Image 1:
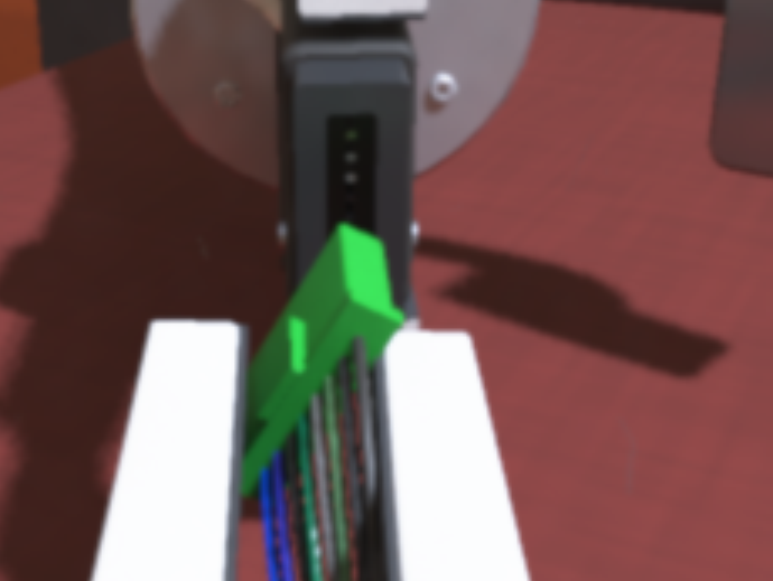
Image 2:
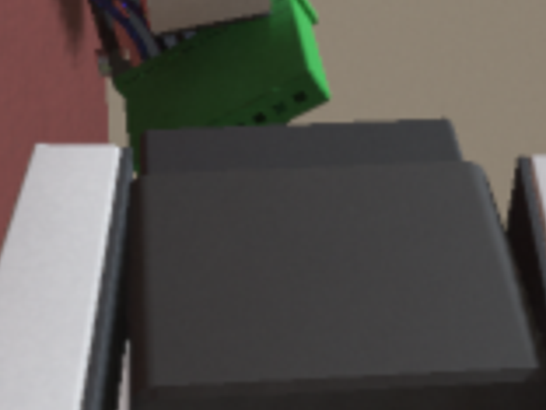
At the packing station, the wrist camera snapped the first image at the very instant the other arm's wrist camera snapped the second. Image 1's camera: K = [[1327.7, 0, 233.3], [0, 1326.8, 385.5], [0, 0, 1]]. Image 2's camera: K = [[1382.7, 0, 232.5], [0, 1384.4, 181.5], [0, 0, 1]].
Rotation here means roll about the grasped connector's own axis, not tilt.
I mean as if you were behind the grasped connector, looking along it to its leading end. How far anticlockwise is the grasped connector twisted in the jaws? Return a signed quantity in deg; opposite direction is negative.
-26
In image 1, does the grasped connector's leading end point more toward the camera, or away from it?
Away
